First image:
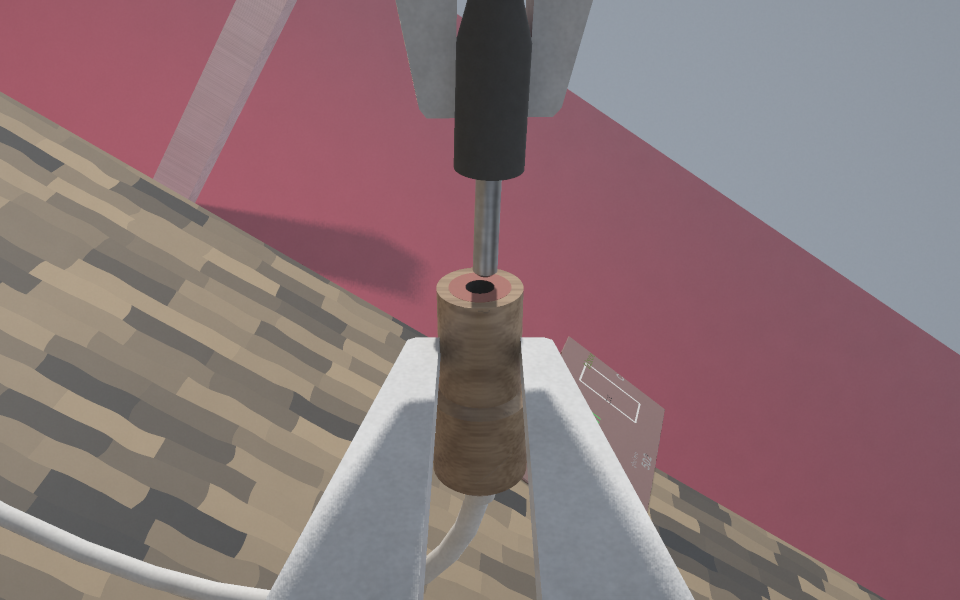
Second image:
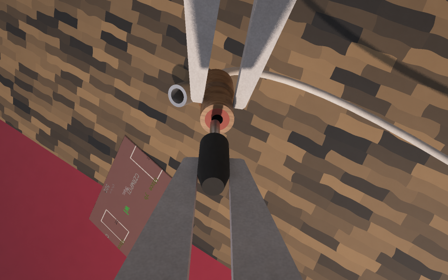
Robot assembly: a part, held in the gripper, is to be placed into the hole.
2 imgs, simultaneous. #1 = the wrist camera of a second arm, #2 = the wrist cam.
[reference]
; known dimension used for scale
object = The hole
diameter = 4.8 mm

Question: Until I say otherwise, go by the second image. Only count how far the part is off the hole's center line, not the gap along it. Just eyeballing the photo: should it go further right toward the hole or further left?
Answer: It should go further right.
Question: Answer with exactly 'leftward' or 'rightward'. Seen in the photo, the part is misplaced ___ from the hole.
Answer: leftward
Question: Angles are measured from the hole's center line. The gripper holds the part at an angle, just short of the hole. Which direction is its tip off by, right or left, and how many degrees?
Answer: Right, 2 degrees
